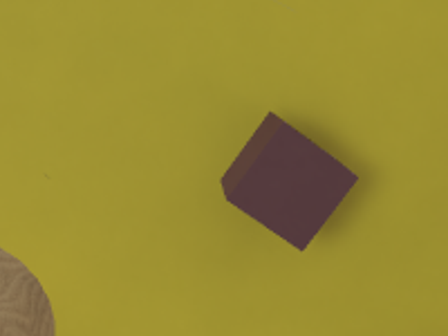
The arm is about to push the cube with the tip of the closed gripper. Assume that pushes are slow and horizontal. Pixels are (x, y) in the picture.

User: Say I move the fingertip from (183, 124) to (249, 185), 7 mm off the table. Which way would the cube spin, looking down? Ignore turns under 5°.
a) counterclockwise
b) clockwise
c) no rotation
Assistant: a
